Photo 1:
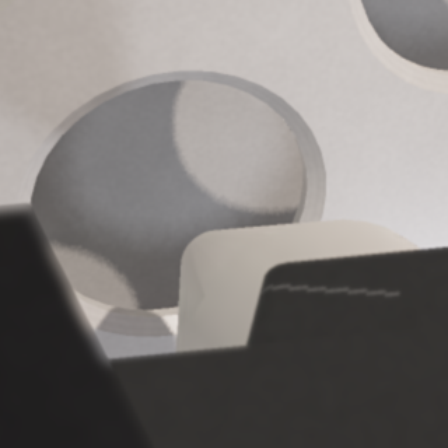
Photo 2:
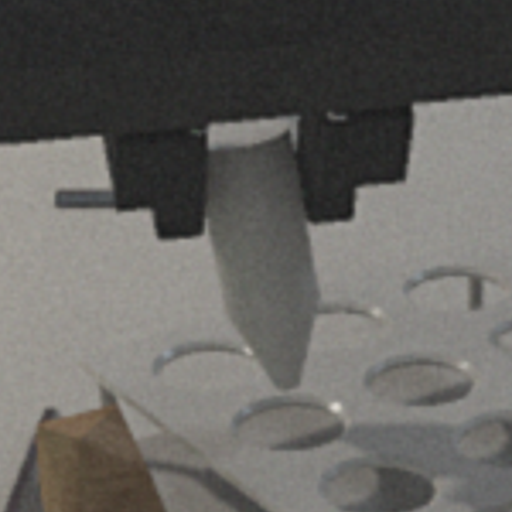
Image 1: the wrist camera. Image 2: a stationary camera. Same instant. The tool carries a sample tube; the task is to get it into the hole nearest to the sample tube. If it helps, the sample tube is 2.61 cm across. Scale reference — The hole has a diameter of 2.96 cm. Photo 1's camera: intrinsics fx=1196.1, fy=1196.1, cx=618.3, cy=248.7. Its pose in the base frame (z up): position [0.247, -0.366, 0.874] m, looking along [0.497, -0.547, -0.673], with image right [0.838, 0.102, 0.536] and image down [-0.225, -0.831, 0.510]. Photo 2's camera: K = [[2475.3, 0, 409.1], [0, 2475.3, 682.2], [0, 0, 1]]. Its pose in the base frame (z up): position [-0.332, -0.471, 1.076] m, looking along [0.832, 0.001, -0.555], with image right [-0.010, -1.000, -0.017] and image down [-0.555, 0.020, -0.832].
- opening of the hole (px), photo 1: (180,210)
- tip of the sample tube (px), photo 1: (212,260)
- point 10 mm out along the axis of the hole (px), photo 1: (208,257)
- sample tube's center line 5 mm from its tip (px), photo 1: (232,278)
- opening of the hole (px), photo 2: (291,422)
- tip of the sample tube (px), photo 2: (288,386)
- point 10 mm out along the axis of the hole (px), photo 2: (289,389)
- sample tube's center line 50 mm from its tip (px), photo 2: (254,208)
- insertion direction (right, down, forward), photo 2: [0.02, 0.83, 0.56]
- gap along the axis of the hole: 11 mm
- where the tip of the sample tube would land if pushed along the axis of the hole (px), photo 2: (290,422)
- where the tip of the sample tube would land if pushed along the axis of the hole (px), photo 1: (181,208)
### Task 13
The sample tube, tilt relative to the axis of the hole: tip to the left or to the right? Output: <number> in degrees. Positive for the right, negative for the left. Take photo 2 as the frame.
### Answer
8
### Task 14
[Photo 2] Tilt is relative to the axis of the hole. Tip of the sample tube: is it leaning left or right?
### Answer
Right.
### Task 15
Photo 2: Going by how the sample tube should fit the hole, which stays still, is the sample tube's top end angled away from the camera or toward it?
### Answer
The top end is angled 7 degrees away from the camera.
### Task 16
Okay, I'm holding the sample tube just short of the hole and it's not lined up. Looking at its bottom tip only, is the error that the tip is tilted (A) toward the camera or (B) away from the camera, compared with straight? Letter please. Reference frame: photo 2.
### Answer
A
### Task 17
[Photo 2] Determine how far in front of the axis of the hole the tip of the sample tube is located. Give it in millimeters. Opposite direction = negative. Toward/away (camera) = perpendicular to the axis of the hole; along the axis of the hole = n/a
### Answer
0
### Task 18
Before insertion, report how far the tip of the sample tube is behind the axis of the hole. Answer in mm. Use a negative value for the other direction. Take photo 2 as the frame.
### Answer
0
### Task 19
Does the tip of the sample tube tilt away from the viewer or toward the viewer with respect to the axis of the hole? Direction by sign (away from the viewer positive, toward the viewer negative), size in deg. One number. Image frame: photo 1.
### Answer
5
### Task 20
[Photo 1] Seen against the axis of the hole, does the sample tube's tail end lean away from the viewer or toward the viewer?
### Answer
toward
